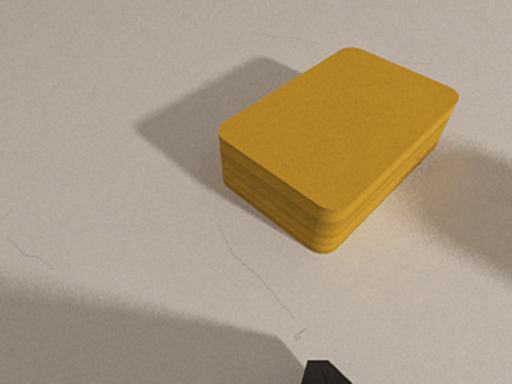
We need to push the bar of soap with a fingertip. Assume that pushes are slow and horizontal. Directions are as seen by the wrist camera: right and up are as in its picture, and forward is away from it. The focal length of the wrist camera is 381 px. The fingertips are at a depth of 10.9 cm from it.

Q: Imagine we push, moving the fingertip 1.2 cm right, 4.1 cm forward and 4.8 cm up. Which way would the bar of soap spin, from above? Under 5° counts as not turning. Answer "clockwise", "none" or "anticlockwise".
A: none

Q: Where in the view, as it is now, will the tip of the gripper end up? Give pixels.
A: (330, 199)

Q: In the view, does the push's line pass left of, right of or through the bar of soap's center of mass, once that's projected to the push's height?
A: Through it

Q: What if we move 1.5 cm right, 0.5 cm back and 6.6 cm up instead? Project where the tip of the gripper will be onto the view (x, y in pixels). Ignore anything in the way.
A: (375, 140)
